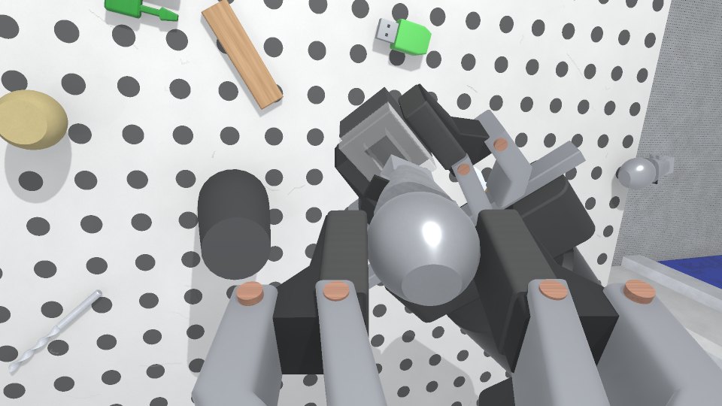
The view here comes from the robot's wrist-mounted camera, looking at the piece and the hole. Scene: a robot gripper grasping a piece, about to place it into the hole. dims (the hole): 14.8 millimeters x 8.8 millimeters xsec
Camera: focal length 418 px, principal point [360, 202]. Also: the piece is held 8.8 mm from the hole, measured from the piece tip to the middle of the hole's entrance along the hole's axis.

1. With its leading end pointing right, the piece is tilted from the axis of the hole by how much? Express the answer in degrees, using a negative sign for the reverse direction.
0
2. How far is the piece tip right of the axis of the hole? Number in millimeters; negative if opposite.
4
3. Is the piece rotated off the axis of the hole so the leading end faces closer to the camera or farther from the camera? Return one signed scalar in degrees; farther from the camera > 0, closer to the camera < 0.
0
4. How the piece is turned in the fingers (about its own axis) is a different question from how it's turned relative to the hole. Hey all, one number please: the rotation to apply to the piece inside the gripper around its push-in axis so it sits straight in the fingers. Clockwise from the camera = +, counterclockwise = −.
-25°
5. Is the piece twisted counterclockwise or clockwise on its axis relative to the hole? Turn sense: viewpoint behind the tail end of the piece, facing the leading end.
Counterclockwise
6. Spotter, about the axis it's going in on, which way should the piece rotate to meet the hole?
Clockwise
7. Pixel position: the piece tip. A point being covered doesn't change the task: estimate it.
[404, 171]
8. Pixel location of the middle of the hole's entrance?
[388, 159]
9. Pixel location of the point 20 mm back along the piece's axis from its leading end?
[413, 209]
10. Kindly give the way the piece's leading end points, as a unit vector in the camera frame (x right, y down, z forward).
[-0.03, -0.56, 0.83]
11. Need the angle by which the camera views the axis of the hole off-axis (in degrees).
28
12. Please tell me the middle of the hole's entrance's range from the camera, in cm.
13.7 cm
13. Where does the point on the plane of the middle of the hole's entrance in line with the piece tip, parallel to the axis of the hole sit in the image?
[401, 158]
